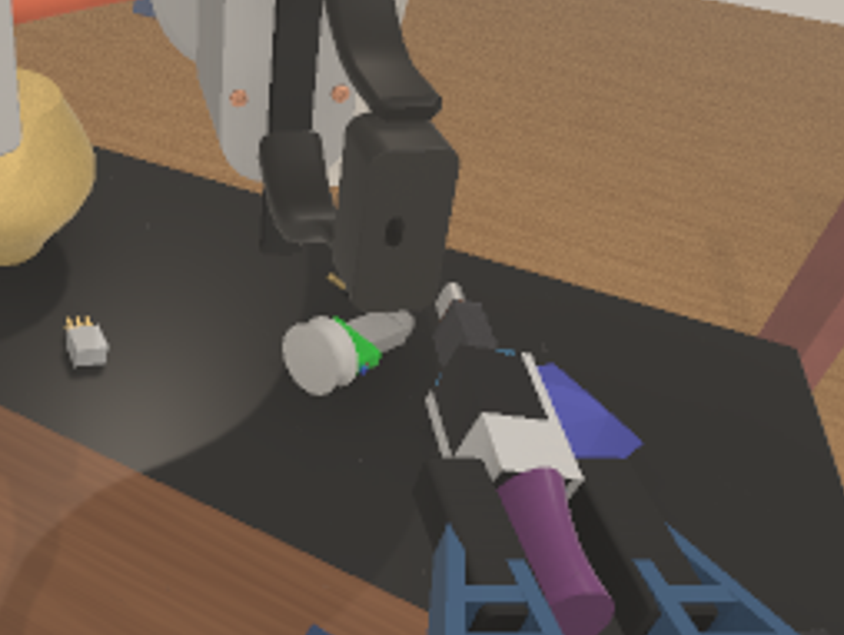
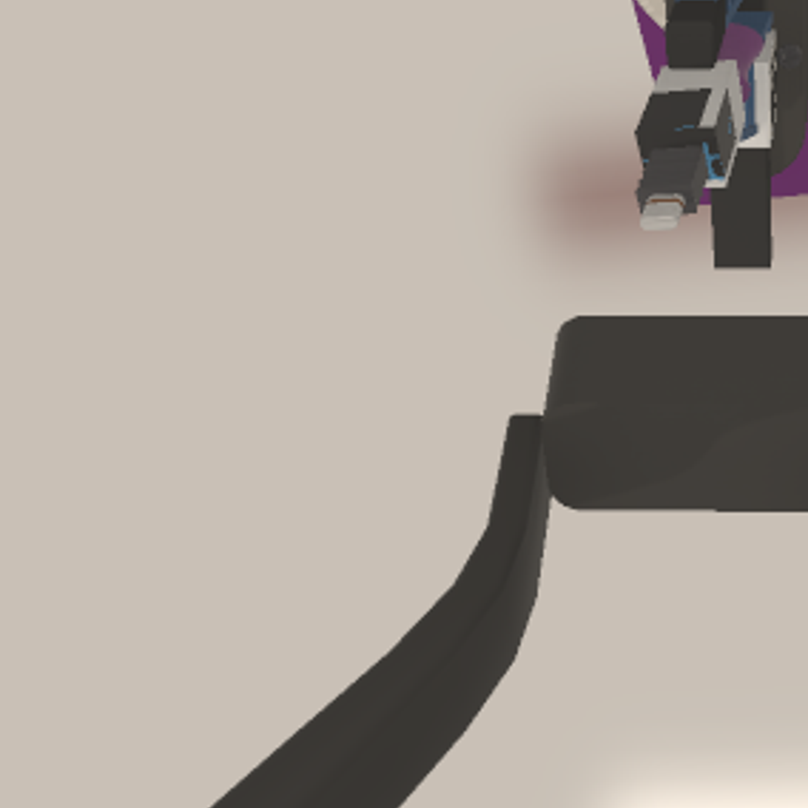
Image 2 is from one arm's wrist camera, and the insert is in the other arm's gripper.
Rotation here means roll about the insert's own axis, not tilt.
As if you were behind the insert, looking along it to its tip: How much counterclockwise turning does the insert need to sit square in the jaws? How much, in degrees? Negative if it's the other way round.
7

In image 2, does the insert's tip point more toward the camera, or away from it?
Toward

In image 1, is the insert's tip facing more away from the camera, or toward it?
Away
